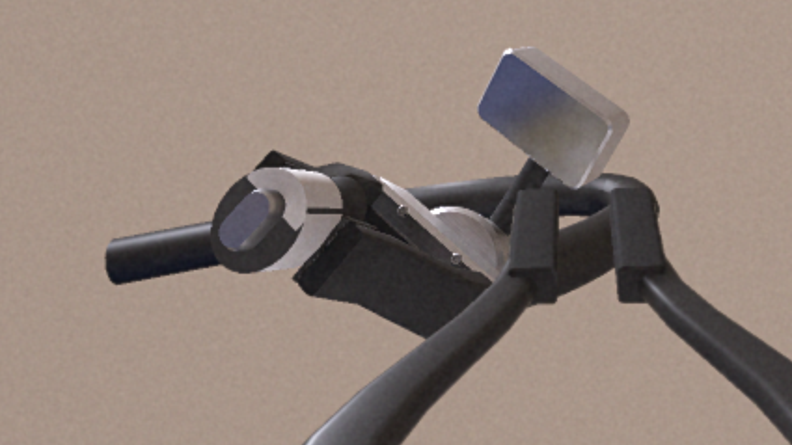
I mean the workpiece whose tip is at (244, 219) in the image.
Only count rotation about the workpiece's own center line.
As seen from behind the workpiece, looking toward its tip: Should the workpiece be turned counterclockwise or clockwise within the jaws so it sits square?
clockwise
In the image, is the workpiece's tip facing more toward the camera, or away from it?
toward
